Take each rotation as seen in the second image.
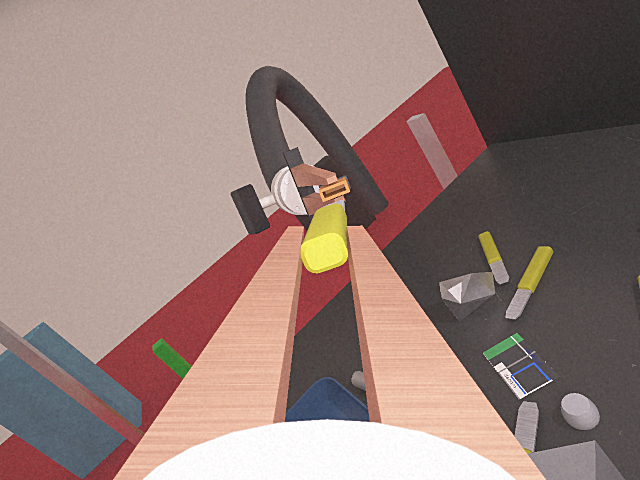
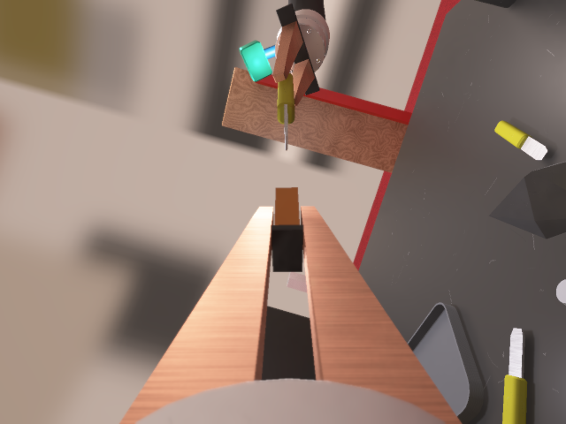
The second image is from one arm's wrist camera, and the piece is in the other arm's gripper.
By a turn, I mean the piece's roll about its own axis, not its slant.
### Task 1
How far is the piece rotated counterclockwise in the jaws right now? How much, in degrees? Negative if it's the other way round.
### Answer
-21
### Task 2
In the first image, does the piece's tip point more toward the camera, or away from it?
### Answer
away
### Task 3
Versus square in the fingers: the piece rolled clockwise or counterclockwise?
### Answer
clockwise
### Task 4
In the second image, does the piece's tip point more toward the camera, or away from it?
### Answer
toward
